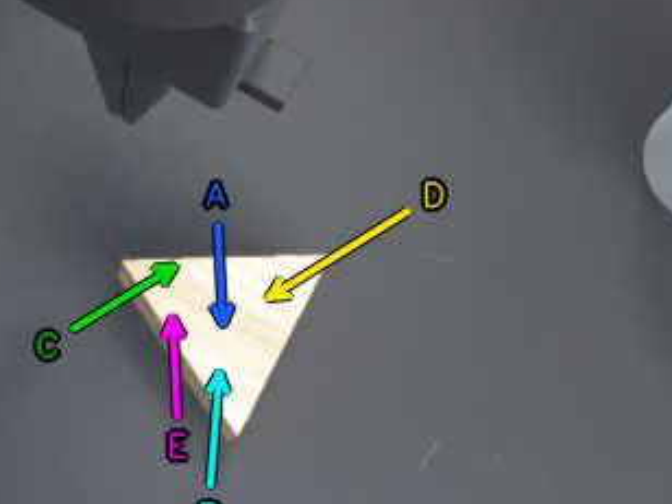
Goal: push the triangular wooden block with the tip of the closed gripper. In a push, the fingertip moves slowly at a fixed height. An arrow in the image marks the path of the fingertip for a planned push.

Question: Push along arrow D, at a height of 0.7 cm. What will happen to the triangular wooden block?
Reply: It slides along with almost no turn.
